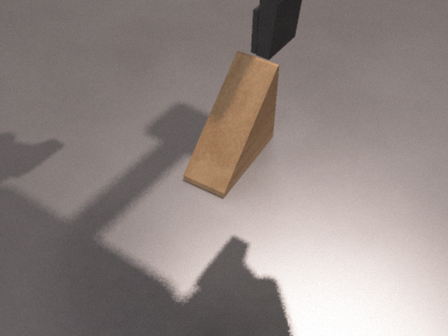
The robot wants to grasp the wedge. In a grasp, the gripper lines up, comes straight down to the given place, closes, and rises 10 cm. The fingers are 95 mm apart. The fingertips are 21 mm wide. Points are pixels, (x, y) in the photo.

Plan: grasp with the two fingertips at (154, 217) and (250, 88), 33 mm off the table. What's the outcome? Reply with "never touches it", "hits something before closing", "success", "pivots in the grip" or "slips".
hits something before closing
